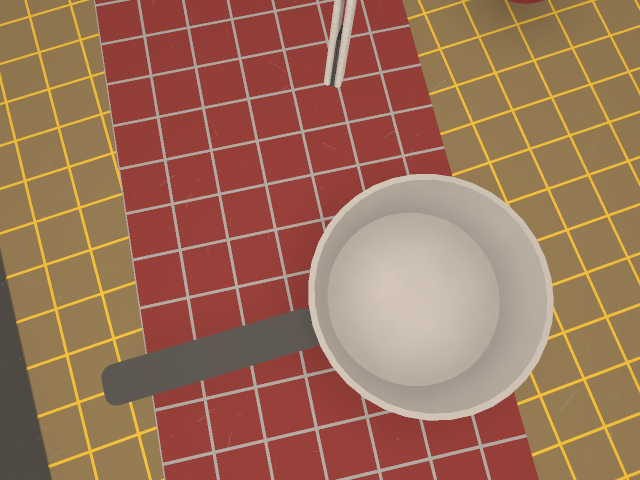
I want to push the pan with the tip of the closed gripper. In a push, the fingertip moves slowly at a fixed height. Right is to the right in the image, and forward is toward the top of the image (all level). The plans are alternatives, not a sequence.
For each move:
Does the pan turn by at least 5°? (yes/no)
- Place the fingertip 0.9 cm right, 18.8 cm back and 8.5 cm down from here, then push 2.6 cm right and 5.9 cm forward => no
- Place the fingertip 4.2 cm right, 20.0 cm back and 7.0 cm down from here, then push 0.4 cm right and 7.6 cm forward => no
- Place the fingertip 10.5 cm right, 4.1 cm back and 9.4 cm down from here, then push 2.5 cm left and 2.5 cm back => no
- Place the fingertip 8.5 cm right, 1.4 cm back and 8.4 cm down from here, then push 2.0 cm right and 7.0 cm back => yes
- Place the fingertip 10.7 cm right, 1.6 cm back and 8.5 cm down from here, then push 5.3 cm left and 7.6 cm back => no
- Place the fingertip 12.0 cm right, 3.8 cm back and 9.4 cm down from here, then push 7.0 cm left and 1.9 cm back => yes
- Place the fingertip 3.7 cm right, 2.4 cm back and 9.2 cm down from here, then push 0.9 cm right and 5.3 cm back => no
